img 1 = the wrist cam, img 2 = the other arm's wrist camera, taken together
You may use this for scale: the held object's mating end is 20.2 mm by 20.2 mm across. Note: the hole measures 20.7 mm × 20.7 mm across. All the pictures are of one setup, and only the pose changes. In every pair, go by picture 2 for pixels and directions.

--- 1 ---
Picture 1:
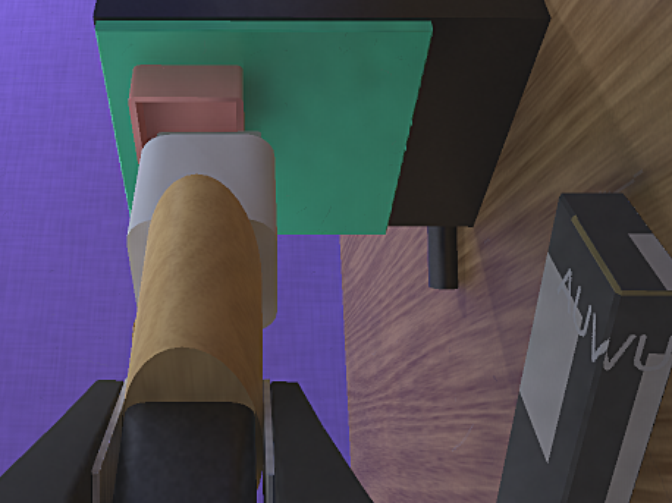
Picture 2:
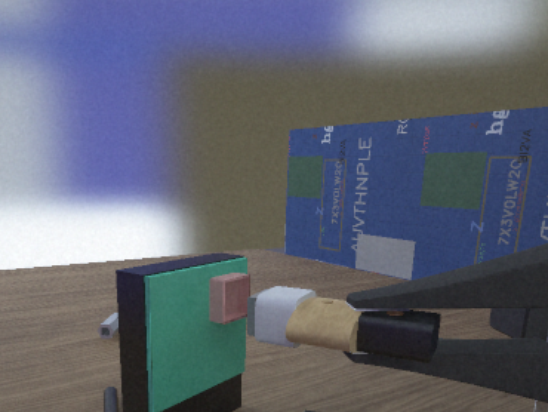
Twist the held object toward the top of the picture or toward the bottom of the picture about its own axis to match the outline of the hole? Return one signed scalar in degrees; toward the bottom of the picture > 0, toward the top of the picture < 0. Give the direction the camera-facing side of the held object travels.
-1

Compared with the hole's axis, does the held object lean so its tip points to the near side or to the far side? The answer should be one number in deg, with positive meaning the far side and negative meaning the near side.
-9

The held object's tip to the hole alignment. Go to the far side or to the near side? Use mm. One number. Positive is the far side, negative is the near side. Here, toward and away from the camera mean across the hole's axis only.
-3.9

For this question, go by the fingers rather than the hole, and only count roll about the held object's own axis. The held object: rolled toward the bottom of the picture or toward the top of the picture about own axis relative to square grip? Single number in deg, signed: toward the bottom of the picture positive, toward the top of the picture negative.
1
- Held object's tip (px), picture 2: (255,311)
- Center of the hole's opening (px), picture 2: (236,299)
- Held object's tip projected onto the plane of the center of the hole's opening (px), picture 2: (239,308)

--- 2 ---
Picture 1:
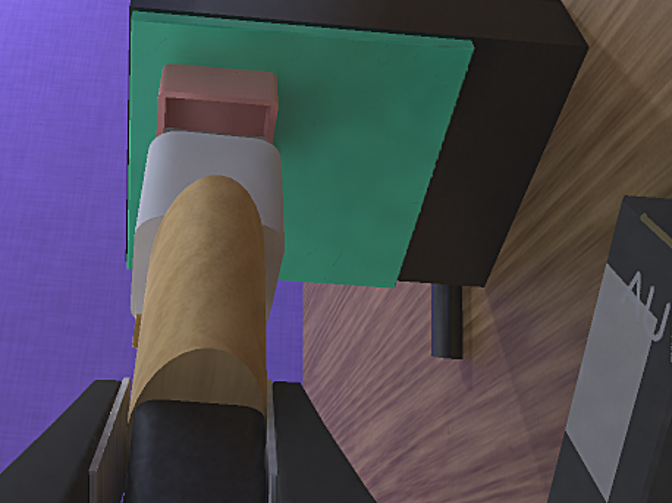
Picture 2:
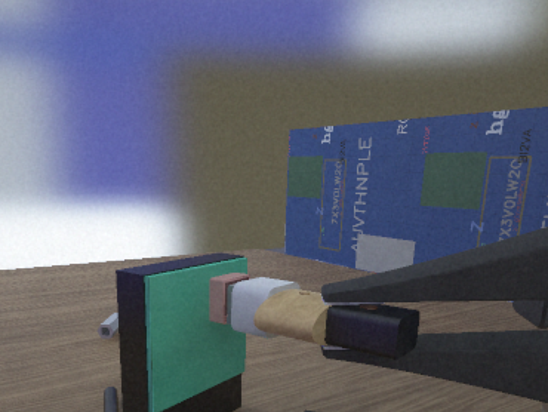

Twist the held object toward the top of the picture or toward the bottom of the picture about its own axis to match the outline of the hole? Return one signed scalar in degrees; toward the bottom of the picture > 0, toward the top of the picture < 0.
1

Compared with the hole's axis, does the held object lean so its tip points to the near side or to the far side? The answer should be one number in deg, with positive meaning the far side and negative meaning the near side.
0

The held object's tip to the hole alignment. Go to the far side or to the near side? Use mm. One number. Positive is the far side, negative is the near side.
3.6

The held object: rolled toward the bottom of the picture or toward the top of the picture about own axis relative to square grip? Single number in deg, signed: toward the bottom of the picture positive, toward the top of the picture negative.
-7
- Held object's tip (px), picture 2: (238,301)
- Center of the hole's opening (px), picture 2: (236,299)
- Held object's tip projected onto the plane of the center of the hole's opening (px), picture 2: (232,300)

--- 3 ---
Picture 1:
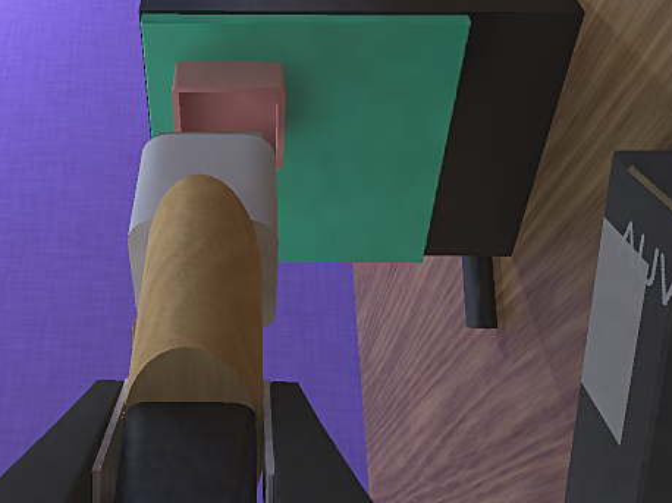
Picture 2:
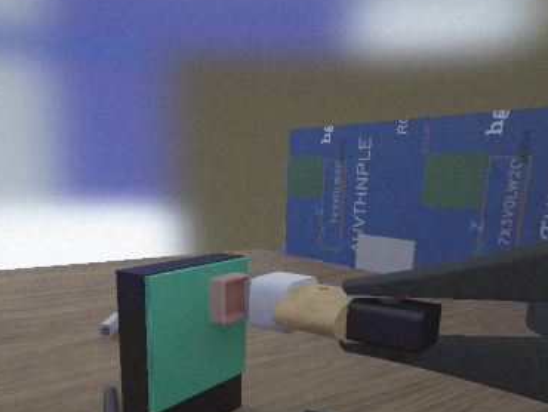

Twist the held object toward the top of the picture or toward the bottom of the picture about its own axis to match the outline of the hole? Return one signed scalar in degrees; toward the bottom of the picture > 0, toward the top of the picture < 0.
0

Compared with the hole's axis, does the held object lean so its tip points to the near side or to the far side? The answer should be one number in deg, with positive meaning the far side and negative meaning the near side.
0

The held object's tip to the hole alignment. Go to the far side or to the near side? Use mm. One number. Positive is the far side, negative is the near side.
0.6

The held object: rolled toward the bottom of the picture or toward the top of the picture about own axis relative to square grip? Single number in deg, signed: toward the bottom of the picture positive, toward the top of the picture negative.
0
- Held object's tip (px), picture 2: (255,296)
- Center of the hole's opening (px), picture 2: (236,299)
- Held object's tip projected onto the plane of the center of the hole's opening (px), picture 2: (237,292)
